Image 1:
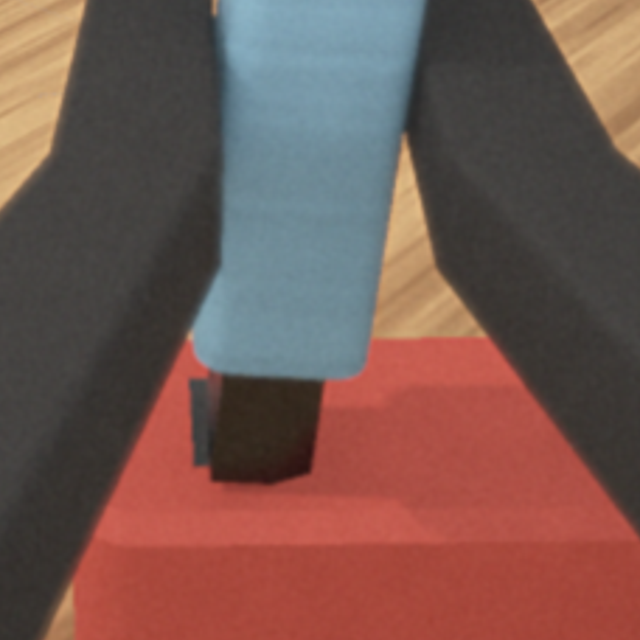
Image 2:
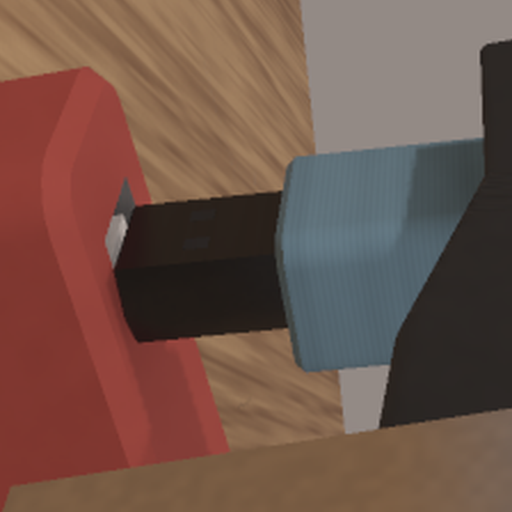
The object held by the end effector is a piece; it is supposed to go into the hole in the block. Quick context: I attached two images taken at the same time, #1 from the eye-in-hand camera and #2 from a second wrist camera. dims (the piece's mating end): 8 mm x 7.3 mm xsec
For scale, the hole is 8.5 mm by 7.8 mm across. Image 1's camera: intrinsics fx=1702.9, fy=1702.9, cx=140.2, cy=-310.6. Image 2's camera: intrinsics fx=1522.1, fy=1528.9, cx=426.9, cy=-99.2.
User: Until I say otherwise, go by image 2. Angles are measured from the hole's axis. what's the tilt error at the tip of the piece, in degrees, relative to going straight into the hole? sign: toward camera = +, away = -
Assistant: +2°
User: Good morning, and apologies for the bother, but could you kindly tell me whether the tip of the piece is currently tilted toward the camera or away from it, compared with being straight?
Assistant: Toward
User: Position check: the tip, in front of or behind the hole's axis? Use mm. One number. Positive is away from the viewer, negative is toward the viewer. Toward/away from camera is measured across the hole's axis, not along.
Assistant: -1.6
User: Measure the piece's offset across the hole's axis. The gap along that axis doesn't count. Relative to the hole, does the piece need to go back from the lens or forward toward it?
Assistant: Back from the lens, 1.6 mm.
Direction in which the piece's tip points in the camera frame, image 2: [-0.99, 0.11, 0.05]
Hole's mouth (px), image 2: [129, 249]
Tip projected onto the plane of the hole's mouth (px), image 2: [126, 279]
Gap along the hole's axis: 0.4 mm
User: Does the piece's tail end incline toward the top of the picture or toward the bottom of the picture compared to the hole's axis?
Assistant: Down
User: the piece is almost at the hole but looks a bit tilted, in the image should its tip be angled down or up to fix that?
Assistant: its tip should be angled down.
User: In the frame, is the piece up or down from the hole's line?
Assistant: It's down from the line in the frame.
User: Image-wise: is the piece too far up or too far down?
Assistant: Too far down
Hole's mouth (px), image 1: [242, 420]
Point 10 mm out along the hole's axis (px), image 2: [259, 227]
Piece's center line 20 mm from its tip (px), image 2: [400, 251]
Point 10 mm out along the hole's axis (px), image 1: [246, 313]
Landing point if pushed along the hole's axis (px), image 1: [257, 446]
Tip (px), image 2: [131, 278]
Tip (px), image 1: [257, 442]
